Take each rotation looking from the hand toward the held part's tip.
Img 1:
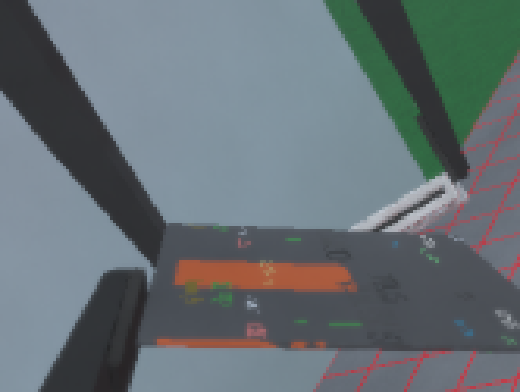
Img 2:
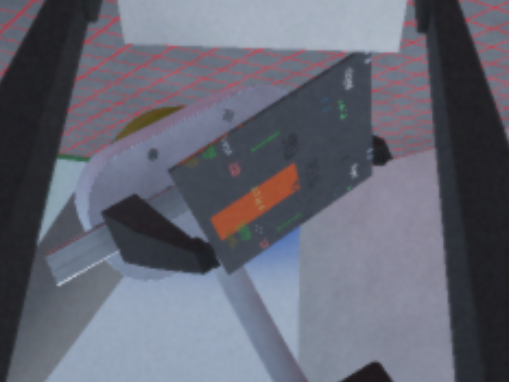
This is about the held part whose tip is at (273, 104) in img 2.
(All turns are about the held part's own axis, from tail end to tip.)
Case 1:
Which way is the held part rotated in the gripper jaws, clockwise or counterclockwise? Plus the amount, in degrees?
0°
